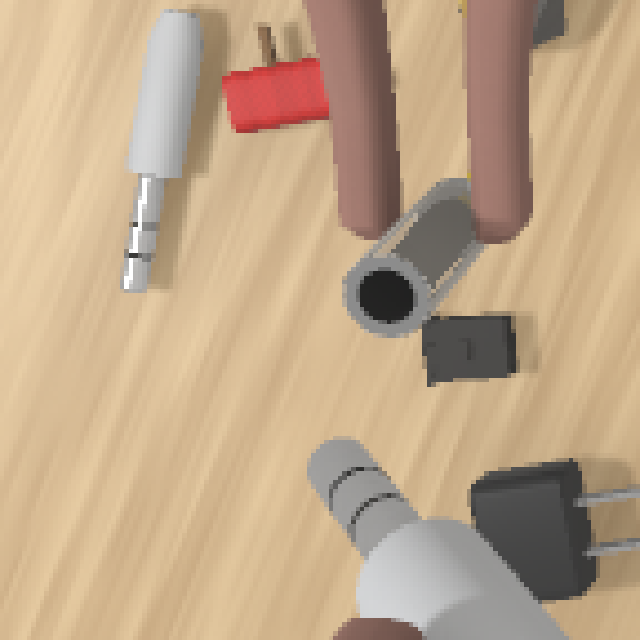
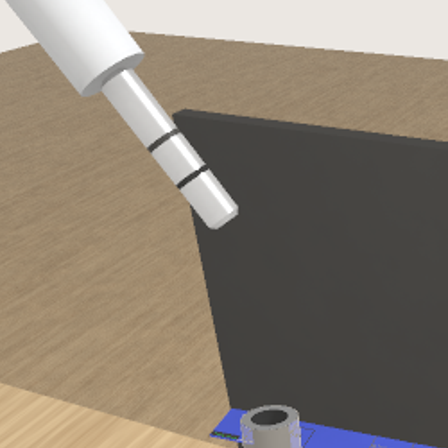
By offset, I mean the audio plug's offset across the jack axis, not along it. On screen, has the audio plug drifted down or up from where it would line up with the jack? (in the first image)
Down
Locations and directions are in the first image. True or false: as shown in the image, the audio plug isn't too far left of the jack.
True
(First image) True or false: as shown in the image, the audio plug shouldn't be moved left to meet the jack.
False
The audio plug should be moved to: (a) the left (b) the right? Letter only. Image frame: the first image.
a
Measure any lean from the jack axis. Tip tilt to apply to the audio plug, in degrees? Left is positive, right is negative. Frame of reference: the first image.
-33.2°
